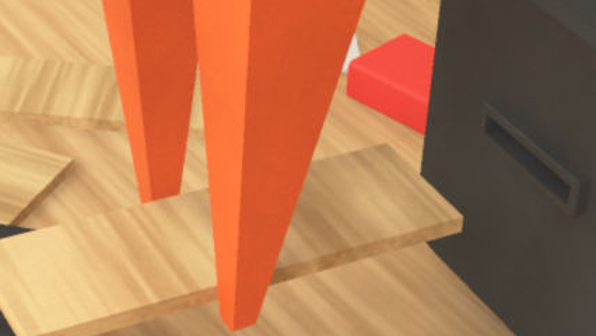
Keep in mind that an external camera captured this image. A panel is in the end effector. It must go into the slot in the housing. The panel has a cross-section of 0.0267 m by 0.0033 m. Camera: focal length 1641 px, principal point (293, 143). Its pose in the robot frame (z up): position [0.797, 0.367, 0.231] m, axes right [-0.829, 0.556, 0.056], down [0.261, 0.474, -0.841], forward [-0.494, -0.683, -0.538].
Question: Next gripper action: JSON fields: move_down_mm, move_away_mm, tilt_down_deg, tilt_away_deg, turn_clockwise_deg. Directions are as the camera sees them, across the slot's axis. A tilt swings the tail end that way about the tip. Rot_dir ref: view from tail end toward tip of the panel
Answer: {"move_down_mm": 0.0, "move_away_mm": 0.0, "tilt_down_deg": 0, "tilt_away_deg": 0, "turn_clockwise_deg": 0}

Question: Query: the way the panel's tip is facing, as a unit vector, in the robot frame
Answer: [-1.00, 0.10, 0.00]

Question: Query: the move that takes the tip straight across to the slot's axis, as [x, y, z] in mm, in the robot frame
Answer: [0.0, 0.0, 0.0]

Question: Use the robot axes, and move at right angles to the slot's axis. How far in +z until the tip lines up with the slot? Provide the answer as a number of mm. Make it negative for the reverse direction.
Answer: 0.0

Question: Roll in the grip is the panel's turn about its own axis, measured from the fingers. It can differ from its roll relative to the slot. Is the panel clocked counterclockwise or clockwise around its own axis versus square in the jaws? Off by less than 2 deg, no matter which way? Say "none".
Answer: none

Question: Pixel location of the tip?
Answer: (423, 185)

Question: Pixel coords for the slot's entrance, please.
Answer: (526, 158)

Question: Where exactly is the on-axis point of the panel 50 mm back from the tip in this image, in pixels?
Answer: (179, 250)

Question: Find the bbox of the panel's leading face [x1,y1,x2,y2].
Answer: [386, 142, 464, 231]

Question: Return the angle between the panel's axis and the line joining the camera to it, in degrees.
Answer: 61 deg

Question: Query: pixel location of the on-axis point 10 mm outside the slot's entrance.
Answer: (482, 170)

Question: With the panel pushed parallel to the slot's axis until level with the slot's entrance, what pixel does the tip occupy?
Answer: (526, 158)

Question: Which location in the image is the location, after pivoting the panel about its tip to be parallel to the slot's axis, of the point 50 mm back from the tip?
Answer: (179, 250)
